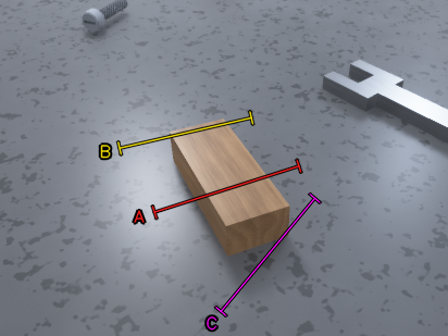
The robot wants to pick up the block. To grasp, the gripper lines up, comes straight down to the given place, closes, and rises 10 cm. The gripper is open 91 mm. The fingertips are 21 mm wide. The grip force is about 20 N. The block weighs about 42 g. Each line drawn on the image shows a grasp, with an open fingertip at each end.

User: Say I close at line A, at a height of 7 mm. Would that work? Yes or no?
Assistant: Yes
